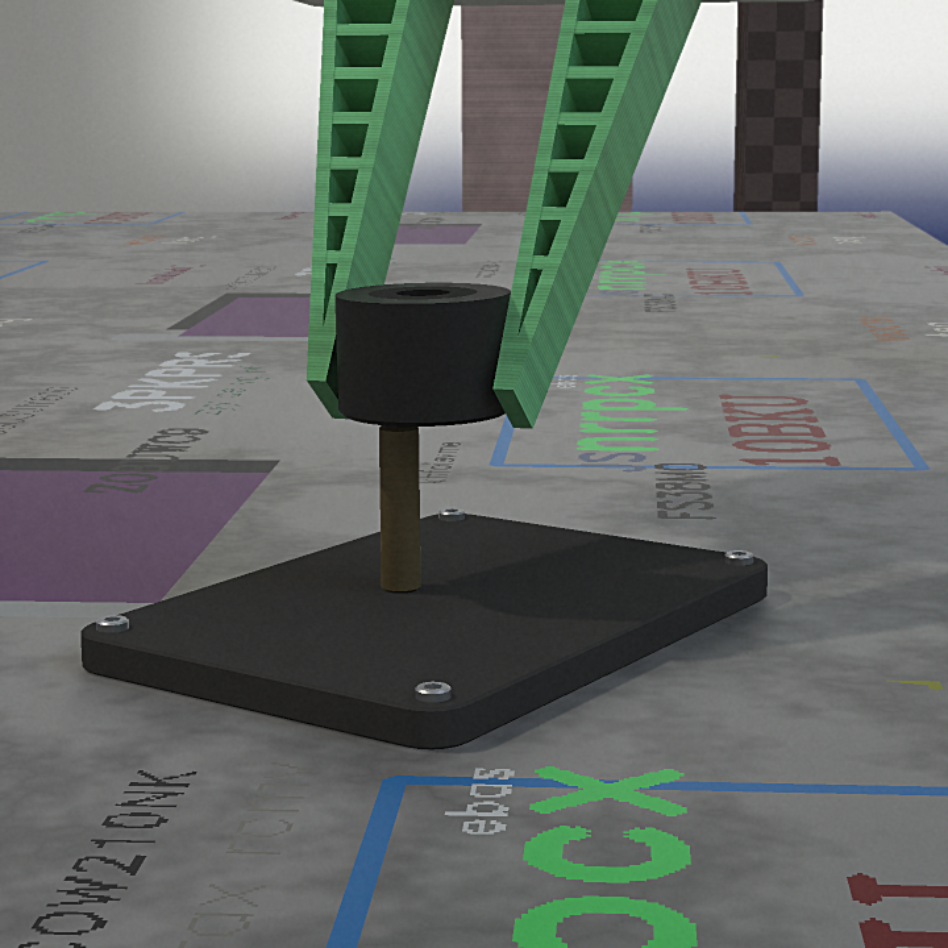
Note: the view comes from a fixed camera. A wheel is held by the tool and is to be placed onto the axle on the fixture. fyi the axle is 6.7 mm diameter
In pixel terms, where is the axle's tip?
(398, 425)

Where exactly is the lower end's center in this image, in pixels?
(425, 411)

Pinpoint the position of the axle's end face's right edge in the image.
(415, 424)

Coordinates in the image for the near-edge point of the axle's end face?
(398, 428)

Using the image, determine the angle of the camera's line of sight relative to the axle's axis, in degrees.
80 degrees

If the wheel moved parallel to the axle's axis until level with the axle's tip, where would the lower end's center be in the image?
(425, 426)

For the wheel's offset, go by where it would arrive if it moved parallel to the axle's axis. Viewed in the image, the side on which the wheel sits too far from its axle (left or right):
Right

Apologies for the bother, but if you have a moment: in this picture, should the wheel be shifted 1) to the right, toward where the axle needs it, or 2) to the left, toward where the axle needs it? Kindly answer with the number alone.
2

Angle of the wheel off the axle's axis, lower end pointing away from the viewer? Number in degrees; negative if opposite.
0

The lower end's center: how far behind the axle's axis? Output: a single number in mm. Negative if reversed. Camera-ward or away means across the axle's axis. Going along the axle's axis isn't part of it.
-1.4

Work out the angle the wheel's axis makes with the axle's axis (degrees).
1 degree
